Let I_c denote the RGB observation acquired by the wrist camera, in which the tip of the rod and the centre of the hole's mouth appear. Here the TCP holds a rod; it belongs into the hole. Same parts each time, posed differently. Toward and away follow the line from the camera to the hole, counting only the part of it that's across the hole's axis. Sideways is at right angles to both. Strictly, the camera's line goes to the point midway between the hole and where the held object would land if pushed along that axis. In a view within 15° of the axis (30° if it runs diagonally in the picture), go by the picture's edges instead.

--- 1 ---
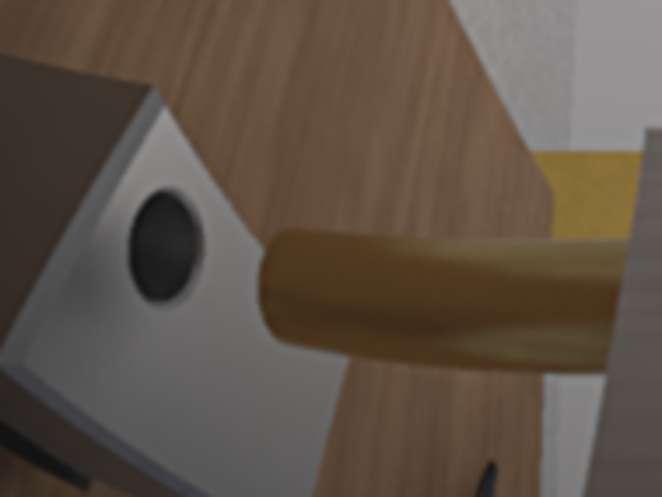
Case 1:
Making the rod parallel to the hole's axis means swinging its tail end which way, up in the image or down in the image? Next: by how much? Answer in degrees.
Down, 2°
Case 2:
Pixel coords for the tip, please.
(295, 287)
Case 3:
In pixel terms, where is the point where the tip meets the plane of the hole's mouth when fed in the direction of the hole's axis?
(160, 256)

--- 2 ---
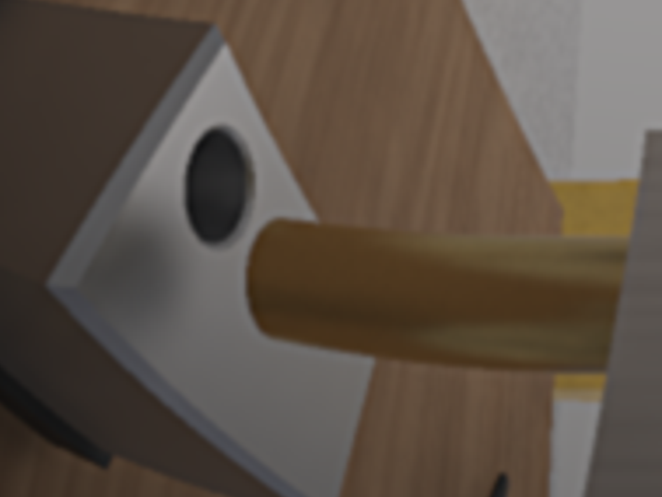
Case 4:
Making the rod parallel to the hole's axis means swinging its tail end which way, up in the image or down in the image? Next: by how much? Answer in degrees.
Down, 1°
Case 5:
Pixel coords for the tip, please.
(281, 279)
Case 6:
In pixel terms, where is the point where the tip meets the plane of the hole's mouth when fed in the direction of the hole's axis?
(190, 259)

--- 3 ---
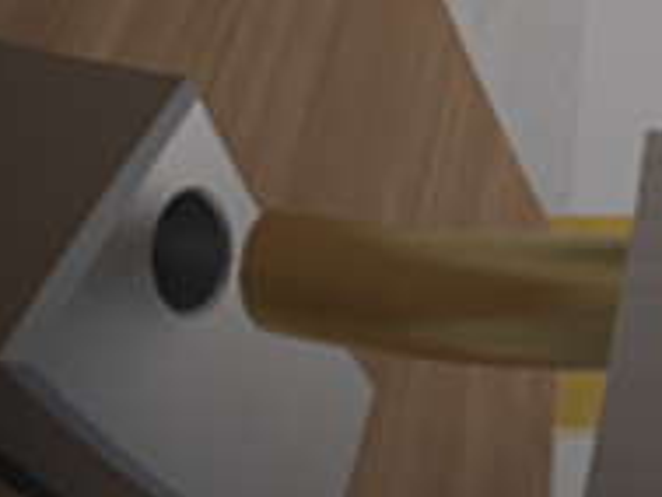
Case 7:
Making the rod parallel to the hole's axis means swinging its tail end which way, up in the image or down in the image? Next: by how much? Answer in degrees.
0°
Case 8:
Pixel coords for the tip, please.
(274, 271)
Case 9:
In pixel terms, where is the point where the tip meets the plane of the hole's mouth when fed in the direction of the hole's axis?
(194, 253)

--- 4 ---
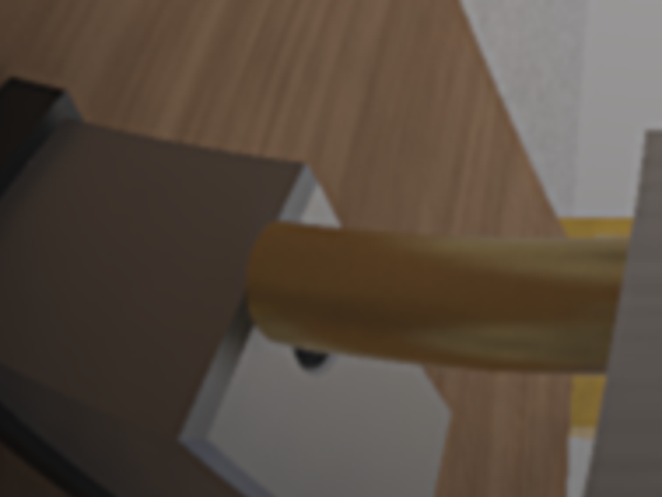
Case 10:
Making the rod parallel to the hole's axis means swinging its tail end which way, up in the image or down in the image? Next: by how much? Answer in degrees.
Down, 1°
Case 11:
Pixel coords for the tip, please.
(282, 282)
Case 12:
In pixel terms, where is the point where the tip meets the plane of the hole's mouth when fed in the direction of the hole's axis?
(257, 277)

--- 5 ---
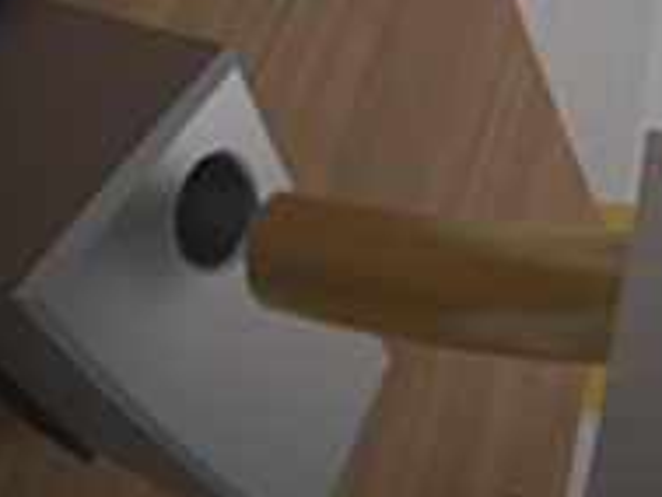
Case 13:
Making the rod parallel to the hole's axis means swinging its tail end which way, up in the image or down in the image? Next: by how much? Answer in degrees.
Down, 3°
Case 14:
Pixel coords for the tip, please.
(281, 251)
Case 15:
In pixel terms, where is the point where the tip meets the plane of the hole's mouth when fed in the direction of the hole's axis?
(209, 227)

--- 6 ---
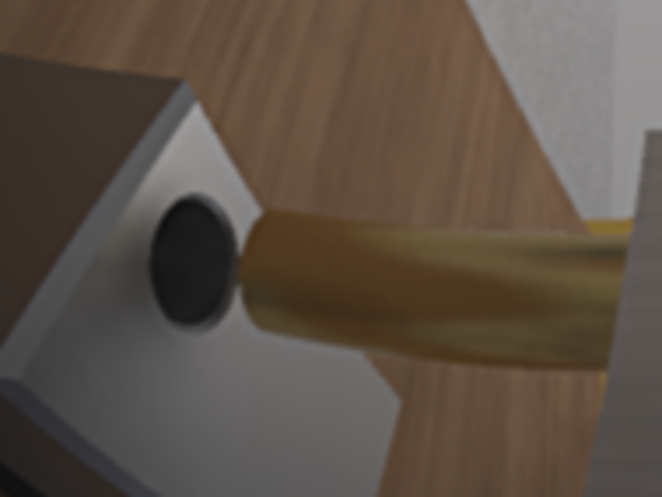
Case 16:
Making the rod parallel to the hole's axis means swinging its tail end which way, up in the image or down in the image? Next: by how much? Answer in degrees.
Up, 1°
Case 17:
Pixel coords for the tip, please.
(274, 271)
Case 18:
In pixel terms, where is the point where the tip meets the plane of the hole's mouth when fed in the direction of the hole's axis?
(216, 260)

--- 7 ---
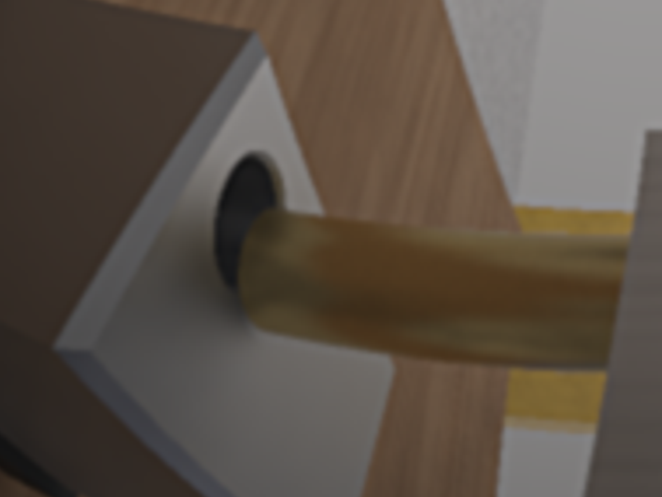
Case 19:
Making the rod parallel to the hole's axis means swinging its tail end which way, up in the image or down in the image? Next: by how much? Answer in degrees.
Down, 3°
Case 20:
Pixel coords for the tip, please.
(274, 271)
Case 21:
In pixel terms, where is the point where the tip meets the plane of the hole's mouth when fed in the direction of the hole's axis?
(267, 269)

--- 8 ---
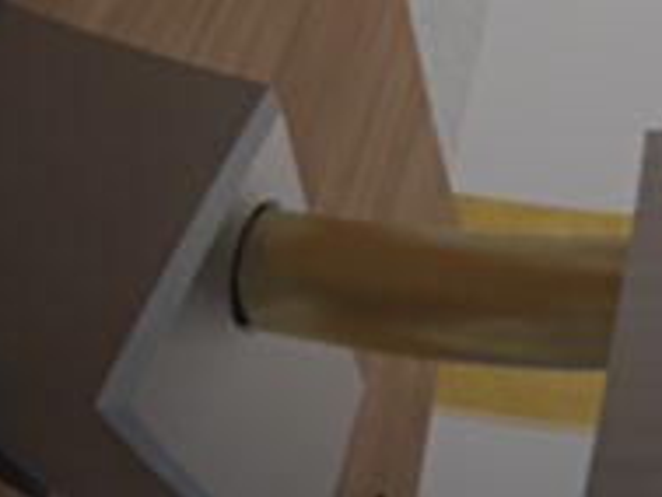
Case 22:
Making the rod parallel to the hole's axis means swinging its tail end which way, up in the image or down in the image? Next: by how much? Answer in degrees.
Down, 5°
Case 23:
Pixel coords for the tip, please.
(274, 271)
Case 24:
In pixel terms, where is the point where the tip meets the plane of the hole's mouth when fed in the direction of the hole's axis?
(261, 267)
